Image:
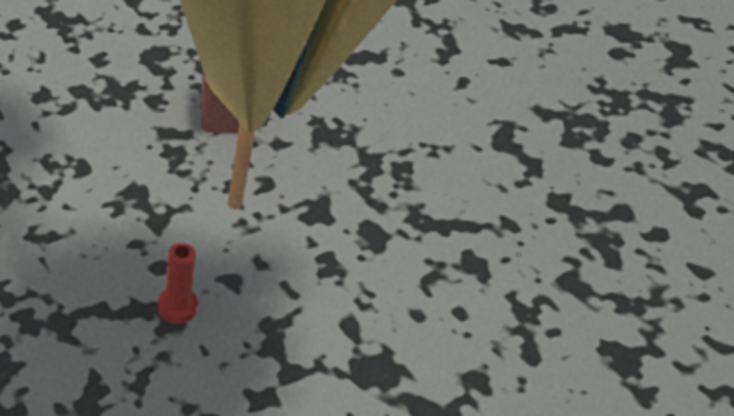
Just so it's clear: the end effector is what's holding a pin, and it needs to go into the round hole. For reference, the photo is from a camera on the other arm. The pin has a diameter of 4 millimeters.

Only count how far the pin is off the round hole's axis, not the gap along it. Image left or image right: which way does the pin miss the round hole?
Image right
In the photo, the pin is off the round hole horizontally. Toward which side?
The right side
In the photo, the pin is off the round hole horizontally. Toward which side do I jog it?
The left side
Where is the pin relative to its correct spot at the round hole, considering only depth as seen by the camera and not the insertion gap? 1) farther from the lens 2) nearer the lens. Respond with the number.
1
